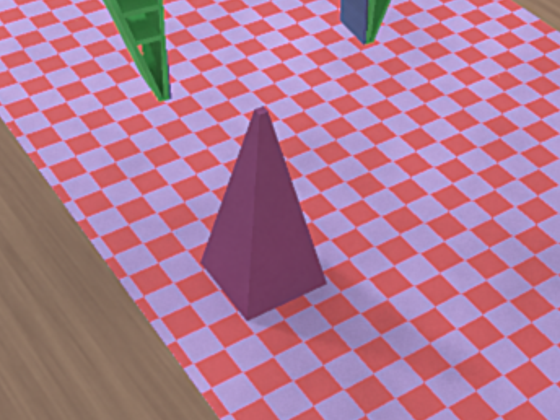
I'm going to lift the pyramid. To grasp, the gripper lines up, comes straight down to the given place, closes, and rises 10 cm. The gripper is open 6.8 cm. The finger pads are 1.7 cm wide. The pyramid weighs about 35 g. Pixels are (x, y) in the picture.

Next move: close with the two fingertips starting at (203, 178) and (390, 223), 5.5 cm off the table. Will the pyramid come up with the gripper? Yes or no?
No
